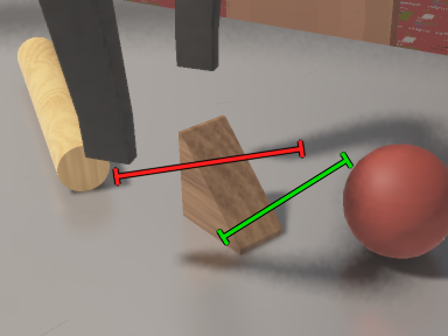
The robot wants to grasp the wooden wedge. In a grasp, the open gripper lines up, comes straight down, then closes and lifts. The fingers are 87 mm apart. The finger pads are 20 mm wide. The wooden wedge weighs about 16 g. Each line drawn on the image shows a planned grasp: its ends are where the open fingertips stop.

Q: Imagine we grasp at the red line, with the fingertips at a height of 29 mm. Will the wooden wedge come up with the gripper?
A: Yes
